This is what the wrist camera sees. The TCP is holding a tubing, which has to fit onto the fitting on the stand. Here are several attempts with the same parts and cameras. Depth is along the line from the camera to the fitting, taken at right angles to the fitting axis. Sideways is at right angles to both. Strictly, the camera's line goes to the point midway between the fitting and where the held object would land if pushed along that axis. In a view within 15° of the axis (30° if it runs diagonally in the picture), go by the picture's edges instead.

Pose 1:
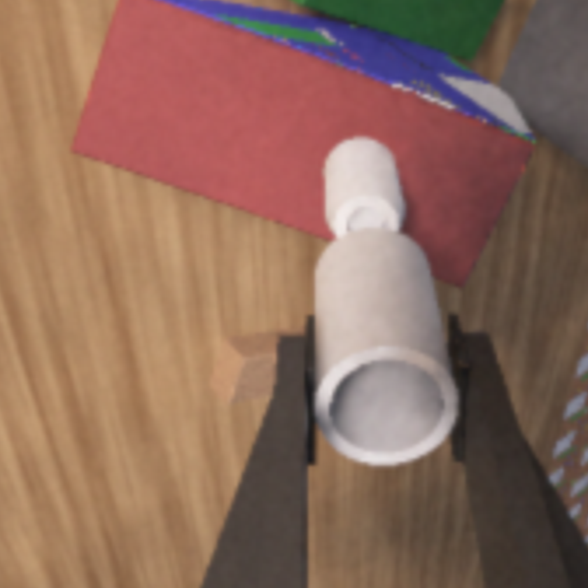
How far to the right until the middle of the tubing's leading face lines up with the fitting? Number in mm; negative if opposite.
0.0
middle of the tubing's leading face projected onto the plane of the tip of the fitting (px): x=366, y=224
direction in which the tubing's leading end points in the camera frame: [-0.02, -0.51, 0.86]

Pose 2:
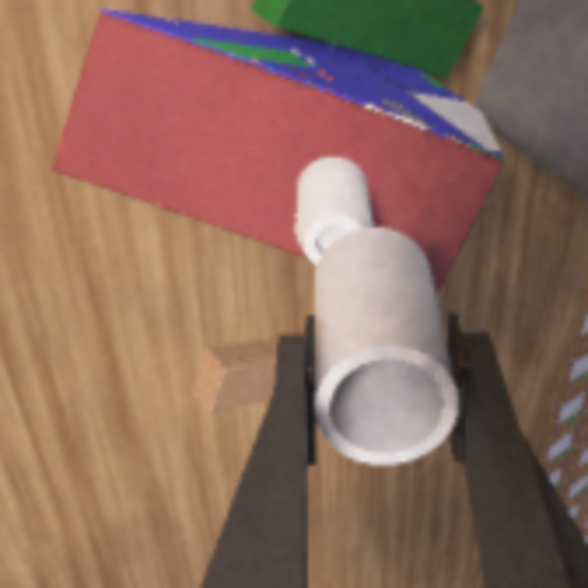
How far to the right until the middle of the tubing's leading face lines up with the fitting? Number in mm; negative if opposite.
-6.7
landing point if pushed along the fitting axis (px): x=365, y=215
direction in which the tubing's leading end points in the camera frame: [-0.02, -0.51, 0.86]

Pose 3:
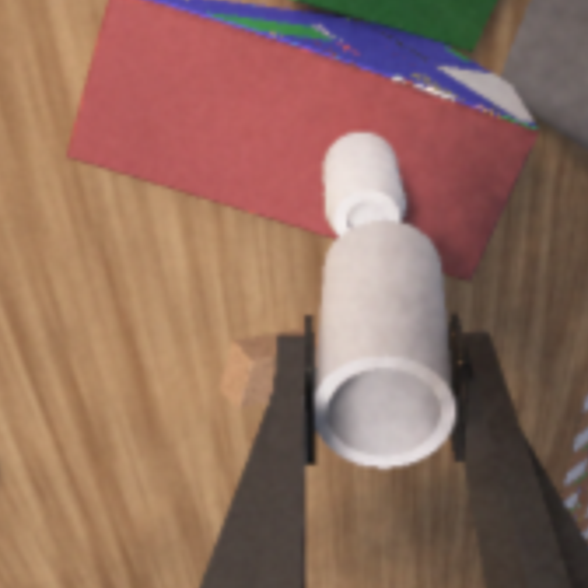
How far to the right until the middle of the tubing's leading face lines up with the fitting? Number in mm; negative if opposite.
-1.8
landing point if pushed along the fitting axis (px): x=376, y=223
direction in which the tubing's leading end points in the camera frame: [0.04, -0.57, 0.82]

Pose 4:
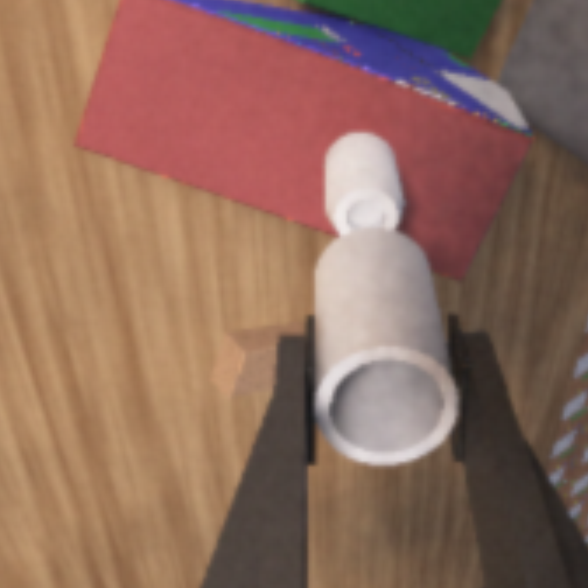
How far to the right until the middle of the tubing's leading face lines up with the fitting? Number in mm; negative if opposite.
0.1
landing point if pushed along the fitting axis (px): x=365, y=217
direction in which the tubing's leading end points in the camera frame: [-0.02, -0.51, 0.86]

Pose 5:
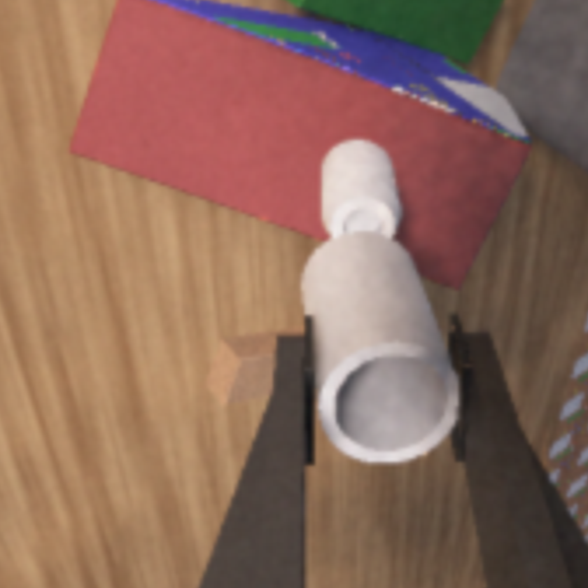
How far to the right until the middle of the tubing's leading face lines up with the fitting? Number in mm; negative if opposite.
1.7
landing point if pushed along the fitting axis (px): x=354, y=227
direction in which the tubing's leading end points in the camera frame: [-0.09, -0.48, 0.87]

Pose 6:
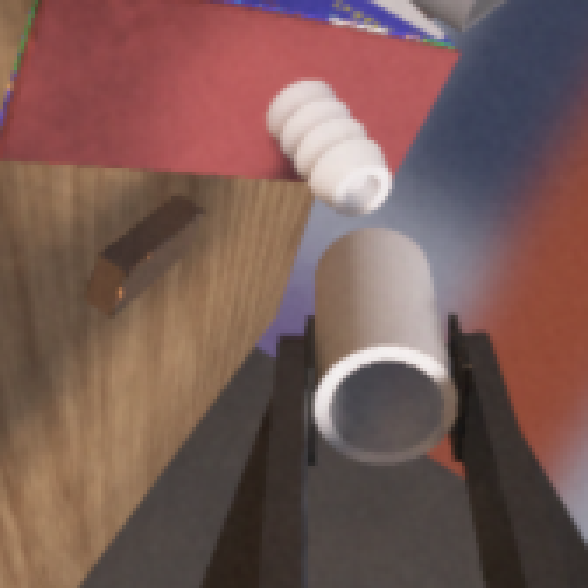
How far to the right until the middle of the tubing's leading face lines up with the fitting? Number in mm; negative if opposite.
8.2
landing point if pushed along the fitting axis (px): x=317, y=200
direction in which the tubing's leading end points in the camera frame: [-0.02, -0.51, 0.86]

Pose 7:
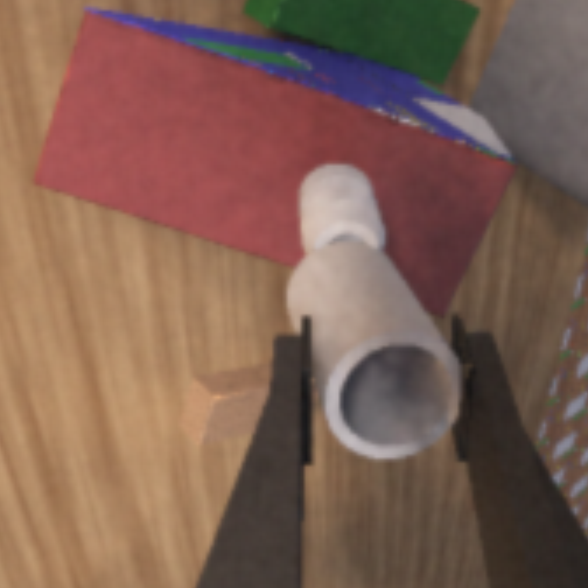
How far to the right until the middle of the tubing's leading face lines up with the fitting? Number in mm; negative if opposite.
2.0
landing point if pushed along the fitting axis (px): x=338, y=264
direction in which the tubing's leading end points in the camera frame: [-0.18, -0.40, 0.90]
